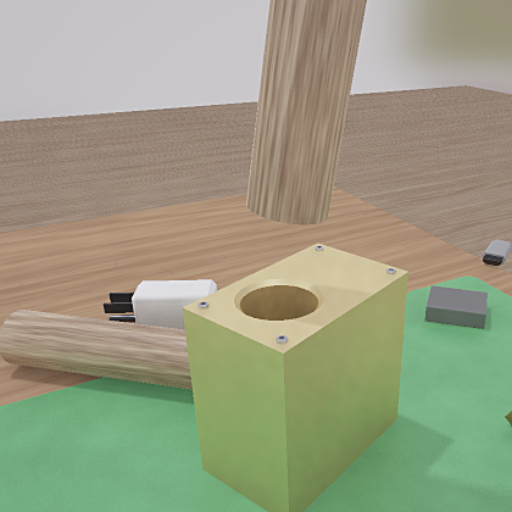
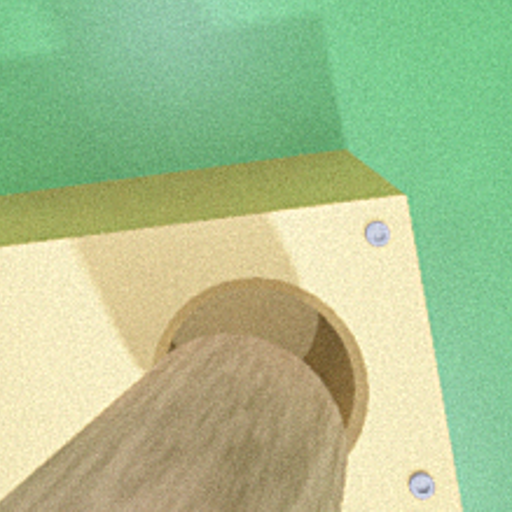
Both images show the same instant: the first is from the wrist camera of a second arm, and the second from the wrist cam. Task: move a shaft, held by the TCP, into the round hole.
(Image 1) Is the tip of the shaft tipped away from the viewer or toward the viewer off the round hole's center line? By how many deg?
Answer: Toward, 1°
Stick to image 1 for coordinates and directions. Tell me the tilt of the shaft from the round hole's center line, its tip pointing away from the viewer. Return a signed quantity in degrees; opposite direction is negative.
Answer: -1
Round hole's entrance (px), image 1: (279, 298)
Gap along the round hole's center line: 35.2 mm
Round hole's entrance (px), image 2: (259, 386)
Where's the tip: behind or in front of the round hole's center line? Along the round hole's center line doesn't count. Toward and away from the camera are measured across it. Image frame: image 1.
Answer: Behind
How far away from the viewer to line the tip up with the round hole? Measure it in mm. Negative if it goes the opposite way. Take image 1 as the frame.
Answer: -3.0
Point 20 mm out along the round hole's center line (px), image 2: (267, 420)
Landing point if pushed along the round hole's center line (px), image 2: (226, 382)
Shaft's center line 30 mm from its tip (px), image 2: (209, 493)
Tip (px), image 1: (287, 209)
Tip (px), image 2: (235, 446)
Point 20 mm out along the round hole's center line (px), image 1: (277, 251)
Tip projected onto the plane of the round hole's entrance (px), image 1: (290, 294)
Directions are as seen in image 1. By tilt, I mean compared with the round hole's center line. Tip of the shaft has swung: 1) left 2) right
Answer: 1
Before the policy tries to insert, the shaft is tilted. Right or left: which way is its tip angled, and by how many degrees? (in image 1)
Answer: Left, 10 degrees
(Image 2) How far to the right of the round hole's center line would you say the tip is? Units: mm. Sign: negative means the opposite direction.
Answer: -5.2
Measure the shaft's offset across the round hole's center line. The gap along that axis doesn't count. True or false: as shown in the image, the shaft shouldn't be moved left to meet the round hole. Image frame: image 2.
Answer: True
